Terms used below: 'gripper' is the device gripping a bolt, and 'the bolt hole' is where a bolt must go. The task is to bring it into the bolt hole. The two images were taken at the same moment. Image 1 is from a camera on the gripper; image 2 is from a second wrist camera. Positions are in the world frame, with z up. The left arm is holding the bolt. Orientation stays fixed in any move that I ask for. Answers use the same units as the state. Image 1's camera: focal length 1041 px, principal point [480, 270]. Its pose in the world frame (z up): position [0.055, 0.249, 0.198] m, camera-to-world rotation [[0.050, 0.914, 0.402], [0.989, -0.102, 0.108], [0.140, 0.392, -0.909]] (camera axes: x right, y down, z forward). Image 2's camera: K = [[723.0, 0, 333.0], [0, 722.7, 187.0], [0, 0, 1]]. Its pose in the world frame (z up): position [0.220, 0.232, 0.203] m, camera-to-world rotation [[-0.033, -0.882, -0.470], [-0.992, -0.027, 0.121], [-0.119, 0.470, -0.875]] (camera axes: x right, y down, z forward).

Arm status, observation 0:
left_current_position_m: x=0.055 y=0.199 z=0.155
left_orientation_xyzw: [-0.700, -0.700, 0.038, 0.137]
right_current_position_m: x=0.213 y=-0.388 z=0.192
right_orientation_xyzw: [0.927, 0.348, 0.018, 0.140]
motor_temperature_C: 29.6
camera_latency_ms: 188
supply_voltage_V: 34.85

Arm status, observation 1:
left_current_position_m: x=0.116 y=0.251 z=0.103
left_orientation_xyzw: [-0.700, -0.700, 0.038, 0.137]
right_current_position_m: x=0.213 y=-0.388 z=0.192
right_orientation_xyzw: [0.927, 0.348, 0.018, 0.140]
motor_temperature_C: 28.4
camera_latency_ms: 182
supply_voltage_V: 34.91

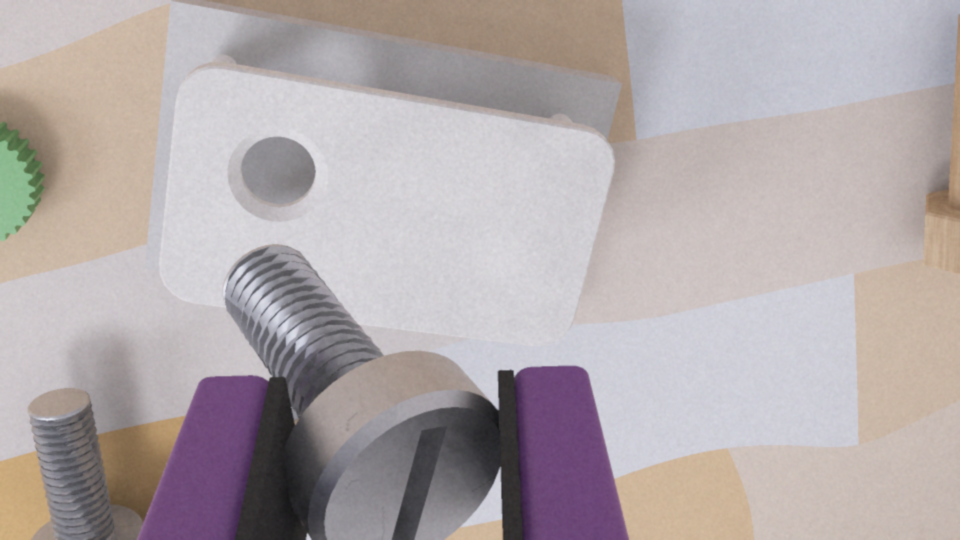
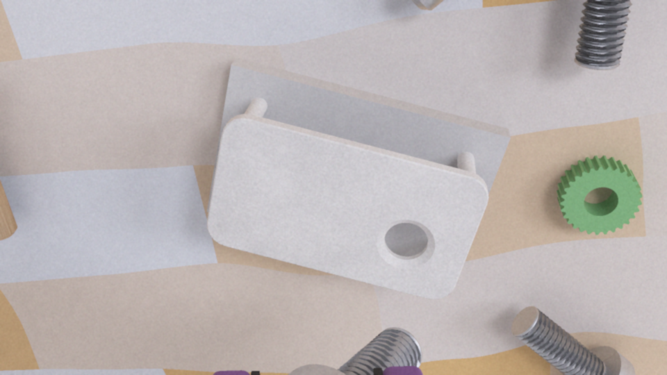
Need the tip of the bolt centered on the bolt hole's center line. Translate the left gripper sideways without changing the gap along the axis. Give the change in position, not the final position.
x=0.000 y=0.000 z=0.000

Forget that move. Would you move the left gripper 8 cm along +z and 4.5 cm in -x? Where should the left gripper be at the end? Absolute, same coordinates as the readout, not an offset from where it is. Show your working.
Now at x=0.116 y=0.251 z=0.103
Move by x=-0.045 y=0.000 z=0.080
x: 0.116 - 0.045 = 0.071
y: 0.251 + 0.000 = 0.251
z: 0.103 + 0.080 = 0.183
=> x=0.071 y=0.251 z=0.183

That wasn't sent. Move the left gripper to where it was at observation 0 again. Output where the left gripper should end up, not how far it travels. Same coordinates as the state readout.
x=0.055 y=0.199 z=0.155
